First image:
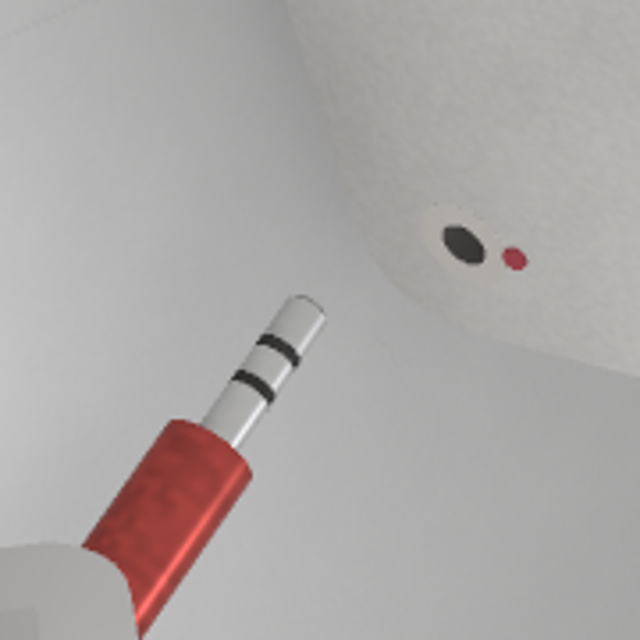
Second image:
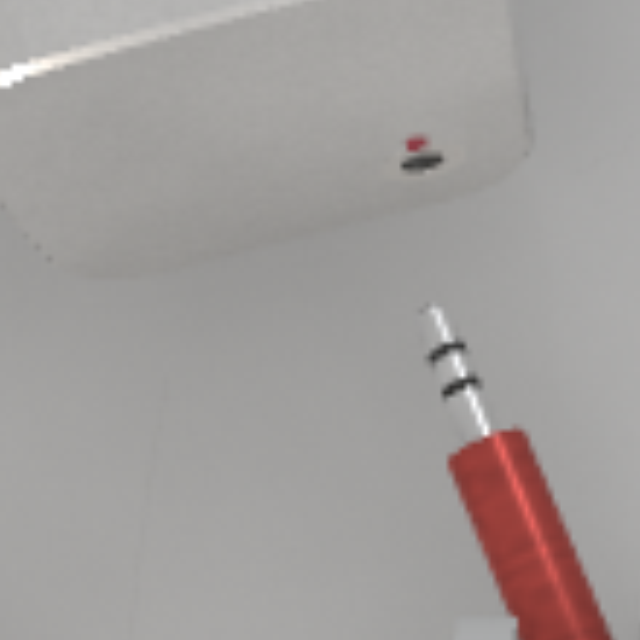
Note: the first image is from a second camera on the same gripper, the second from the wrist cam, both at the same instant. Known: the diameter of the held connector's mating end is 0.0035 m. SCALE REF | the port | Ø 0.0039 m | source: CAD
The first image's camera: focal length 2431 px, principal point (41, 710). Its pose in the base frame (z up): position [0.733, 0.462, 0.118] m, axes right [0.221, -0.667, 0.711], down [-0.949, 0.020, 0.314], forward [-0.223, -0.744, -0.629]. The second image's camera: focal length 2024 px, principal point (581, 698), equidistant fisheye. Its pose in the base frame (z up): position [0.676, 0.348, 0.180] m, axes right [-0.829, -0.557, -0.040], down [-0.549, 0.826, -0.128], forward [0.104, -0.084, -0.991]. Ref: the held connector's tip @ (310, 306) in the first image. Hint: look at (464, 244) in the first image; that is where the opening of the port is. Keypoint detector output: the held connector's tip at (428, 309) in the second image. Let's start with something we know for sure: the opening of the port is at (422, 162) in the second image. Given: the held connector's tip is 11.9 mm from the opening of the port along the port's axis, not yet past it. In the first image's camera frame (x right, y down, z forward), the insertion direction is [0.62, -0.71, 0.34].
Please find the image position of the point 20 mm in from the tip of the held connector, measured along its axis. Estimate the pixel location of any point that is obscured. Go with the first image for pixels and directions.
(165, 515)

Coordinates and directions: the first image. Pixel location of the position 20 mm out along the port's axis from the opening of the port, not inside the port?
(311, 420)

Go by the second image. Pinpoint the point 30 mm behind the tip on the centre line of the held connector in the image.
(555, 613)

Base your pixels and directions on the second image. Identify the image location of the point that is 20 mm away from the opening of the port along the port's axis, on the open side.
(470, 370)

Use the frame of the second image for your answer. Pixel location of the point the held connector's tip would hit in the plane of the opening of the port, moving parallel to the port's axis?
(402, 190)

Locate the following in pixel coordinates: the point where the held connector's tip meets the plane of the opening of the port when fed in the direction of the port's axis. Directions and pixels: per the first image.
(400, 205)

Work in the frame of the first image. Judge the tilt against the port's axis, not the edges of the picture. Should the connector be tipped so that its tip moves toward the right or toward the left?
Its tip should move toward the right.

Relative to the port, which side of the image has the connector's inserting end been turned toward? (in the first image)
Left

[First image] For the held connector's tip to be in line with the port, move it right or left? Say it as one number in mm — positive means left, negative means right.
-6

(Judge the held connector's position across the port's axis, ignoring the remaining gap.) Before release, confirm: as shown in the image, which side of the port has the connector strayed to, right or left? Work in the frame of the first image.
Left

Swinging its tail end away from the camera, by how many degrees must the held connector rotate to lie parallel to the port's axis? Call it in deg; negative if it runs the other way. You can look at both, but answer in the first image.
-7
